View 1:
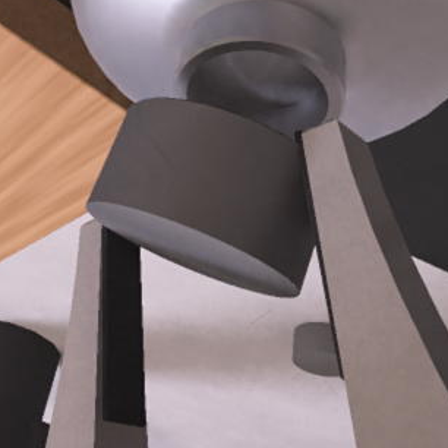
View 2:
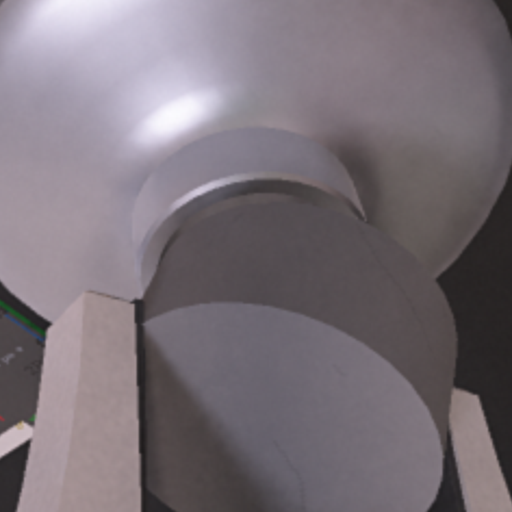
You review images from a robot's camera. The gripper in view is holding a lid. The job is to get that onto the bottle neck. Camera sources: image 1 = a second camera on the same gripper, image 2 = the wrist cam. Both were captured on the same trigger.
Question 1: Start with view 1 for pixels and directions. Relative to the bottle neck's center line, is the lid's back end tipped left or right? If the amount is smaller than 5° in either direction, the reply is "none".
Left
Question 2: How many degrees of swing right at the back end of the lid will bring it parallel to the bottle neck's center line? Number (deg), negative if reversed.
11
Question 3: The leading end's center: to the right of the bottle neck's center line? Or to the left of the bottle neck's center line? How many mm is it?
Left, 3.3 mm
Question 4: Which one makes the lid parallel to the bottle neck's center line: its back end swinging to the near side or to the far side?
Near side
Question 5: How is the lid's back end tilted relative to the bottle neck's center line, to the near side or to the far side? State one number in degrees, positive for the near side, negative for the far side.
-19
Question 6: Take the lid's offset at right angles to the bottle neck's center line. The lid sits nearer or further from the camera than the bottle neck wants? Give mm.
Nearer, 3.6 mm.
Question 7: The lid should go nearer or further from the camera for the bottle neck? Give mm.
Further, 3.6 mm.
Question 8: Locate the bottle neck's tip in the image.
x=255, y=101
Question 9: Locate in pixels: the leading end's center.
x=226, y=150
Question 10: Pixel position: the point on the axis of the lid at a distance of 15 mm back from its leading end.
x=190, y=244
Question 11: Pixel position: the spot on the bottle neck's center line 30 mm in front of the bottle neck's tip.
x=232, y=262
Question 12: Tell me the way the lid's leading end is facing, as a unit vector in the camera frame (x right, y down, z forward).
[0.40, -0.86, 0.32]
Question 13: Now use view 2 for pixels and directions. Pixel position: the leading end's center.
x=297, y=329
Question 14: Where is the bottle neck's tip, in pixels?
x=254, y=270
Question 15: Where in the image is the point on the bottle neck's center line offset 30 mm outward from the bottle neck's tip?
x=299, y=484
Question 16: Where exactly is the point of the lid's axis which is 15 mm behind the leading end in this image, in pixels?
x=264, y=432
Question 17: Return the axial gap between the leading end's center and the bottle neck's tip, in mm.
14.0 mm
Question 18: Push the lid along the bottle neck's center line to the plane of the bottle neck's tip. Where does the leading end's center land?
x=276, y=241
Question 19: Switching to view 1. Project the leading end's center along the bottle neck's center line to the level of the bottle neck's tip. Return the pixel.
x=237, y=83
